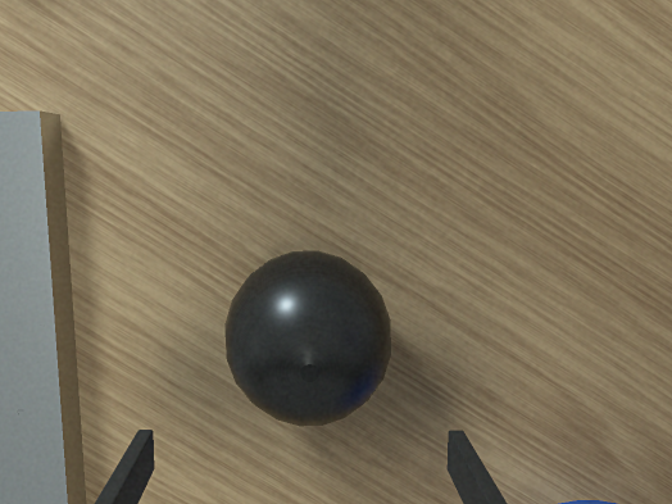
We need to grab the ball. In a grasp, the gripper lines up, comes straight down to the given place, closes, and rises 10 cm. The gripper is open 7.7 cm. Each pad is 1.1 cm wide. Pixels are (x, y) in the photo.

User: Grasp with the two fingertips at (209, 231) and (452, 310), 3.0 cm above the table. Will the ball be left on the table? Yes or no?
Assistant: Yes
